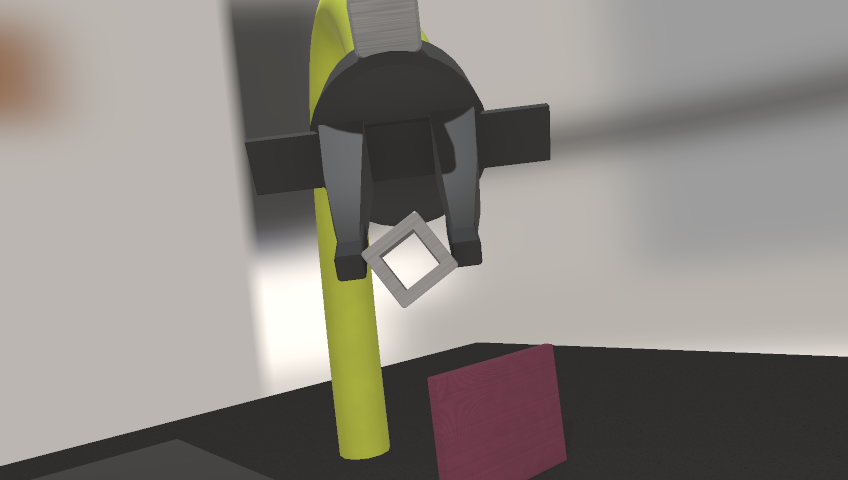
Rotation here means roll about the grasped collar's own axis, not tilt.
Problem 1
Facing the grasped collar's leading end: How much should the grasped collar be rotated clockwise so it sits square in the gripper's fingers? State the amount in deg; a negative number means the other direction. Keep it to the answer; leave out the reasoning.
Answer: 32
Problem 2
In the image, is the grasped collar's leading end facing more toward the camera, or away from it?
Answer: toward
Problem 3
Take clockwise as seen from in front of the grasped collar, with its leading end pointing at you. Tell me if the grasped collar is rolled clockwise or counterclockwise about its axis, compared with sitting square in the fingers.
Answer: counterclockwise
